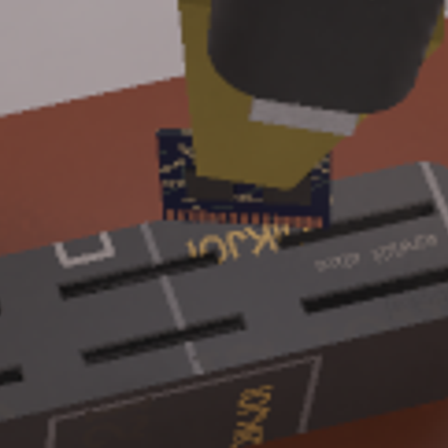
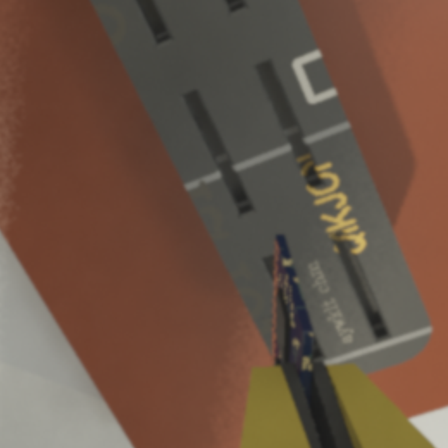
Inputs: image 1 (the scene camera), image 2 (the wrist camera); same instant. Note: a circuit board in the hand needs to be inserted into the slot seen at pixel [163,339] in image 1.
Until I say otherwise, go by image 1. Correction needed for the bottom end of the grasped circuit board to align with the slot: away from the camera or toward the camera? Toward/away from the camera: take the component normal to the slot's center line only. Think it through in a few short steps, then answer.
Image 1: leading end at [246, 221], slot at [163, 339]
Image 2: leading end at [277, 309], slot at [219, 156]
Let g be the gap along the axis, d the offset away from image 1's camera, and s the offset to the right in image 1
s ≈ 12.0 mm
In image 1 it looks 24.2 mm out along the axis: 0.53 g + 0.85 d - 0.02 s = 24.2
In image 2 it looks 3.2 mm across the axis (right is positive): 0.96 d - 0.28 s = 3.2
Solving: g = 35.2 mm, d = 6.8 mm
Answer: Toward

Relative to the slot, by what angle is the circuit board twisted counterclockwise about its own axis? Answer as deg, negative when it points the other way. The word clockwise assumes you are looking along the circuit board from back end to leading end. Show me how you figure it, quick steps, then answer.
Across its leading end, its midline runs from [164, 217] to [330, 225]
Matched to the slot, that would run from [167, 245] to [326, 197]
So it's rolled about 23° clockwise
Answer: -23

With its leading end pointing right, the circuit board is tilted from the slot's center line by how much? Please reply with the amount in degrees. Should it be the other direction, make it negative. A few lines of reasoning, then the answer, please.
Leading end at [246, 221]
10 mm back along its center line: [245, 193]
If it were straight, that would be at [252, 191]
The difference has a component of 6.2 px left
At about 5.4 px/mm, that's 6.2 / 5.4 = 1.1 mm
Its back end leans asin(1.1 / 10) = 6° that way, so its leading end points right
Answer: 6

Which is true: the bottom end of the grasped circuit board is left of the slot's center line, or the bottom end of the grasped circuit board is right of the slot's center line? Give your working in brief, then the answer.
Leading end at [246, 221], slot at [163, 339]
Gap along the axis ≈ 35.3 mm
Pushed straight in, it lands at [228, 320]
Its miss has a component of 61.0 px right
Scale that way ≈ 5.07 px/mm
Offset = 61.0 / 5.07 = 12.0 mm
Answer: Right

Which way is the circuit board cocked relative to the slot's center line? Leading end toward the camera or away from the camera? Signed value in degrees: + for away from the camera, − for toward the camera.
3

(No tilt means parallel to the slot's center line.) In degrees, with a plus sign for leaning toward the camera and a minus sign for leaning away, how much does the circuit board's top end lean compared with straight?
+3°

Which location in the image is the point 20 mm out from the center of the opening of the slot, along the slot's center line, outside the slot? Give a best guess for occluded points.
[172, 284]

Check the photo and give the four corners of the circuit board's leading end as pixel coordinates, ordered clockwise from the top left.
[164, 213], [330, 222], [330, 229], [163, 220]

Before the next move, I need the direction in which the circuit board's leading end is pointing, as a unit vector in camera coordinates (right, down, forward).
[0.12, 0.42, 0.90]

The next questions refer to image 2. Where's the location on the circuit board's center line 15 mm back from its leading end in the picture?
[289, 359]

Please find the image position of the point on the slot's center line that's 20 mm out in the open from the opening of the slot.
[232, 207]

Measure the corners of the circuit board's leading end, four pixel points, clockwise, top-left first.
[275, 233], [284, 233], [279, 381], [270, 381]

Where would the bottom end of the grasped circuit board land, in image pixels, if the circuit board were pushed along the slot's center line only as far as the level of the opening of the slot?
[246, 203]
